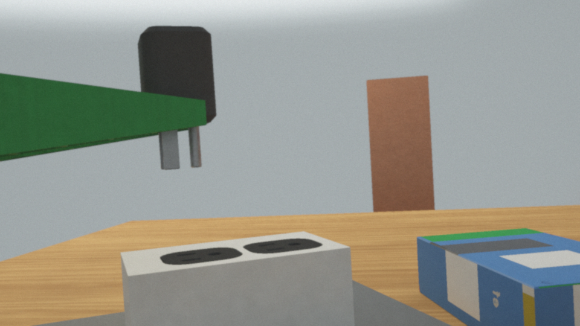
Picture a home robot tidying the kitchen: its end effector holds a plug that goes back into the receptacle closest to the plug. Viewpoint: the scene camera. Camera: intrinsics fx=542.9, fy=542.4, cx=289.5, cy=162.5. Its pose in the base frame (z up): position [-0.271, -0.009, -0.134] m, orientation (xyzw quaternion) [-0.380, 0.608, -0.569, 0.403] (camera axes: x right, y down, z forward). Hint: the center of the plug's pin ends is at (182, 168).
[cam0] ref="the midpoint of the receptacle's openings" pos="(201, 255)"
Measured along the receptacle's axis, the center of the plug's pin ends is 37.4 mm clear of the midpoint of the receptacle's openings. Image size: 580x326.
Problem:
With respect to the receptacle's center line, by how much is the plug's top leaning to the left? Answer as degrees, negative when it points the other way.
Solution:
0

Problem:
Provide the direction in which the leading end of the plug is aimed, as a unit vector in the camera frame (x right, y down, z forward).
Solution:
[0.07, 1.00, 0.02]

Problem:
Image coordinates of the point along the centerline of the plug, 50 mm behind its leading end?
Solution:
(174, 50)

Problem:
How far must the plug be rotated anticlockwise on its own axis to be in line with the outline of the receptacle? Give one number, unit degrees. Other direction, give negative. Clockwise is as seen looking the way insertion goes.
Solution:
1

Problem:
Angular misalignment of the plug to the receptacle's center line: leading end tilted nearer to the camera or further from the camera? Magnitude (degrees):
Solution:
nearer, 1°

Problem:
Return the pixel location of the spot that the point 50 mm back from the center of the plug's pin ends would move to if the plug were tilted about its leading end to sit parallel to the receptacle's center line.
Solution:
(175, 50)

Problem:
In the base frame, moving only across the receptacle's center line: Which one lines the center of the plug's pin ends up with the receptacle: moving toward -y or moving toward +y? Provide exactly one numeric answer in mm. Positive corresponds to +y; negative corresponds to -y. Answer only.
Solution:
-4.9

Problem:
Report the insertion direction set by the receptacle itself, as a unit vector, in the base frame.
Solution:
[0.00, 0.00, -1.00]

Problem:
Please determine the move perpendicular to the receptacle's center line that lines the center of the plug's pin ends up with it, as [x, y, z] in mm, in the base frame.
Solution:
[-3.0, -4.9, 0.0]

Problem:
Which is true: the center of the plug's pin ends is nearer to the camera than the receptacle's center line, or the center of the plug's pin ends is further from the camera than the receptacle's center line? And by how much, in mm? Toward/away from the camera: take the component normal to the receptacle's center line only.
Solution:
Unclear from this view: somewhere between 5.0 mm nearer and 5.0 mm further. I'd look again from closer, or from another side.

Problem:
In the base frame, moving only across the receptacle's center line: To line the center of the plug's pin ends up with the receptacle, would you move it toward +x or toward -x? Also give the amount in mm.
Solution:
-x, 3.0 mm

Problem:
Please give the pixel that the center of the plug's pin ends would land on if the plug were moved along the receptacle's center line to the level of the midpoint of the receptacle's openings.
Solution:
(188, 255)

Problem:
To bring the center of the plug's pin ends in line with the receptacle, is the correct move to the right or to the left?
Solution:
right

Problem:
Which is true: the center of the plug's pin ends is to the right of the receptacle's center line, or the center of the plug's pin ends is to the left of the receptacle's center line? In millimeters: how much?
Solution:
left, 5.5 mm

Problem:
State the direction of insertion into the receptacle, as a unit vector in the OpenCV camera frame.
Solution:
[0.06, 1.00, 0.03]

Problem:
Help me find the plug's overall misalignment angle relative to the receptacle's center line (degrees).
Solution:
1°
